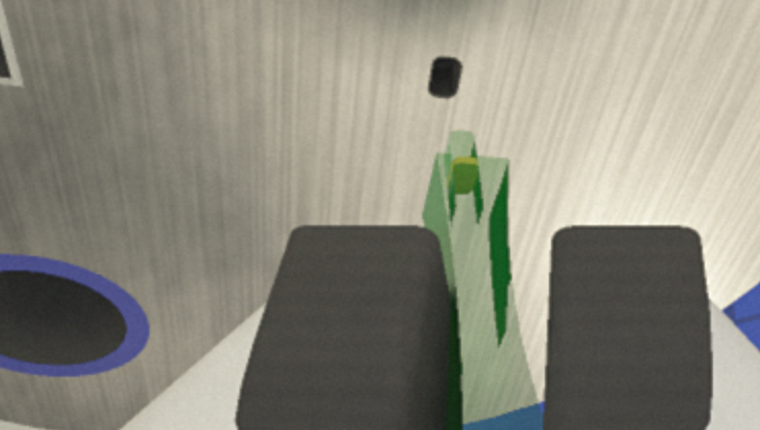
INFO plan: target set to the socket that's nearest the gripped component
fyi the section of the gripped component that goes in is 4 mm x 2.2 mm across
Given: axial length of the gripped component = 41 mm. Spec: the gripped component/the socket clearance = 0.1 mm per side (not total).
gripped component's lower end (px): (459, 145)
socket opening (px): (444, 77)
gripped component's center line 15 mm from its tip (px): (475, 295)
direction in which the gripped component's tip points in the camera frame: [-0.16, -0.85, 0.50]
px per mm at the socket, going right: 10.6
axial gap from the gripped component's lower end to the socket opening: 11.6 mm
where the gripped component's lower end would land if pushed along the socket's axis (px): (450, 65)
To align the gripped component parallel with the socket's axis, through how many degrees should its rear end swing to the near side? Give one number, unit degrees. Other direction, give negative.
8
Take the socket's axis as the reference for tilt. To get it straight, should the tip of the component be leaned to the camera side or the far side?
Lean it 8° to the far side.
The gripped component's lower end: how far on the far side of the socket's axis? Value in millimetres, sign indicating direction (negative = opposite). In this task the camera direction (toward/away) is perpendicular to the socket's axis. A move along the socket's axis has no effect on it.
-1.3
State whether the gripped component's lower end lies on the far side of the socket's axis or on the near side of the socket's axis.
near side
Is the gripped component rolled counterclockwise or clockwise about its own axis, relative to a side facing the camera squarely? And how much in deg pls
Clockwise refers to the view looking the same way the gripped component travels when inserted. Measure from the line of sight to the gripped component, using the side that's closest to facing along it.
14° clockwise
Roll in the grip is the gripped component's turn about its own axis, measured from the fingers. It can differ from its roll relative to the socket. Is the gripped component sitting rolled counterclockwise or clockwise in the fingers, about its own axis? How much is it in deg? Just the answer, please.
18° clockwise
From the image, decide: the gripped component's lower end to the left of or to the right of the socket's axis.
right
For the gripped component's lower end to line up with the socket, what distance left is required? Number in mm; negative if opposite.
0.7
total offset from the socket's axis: 1.5 mm
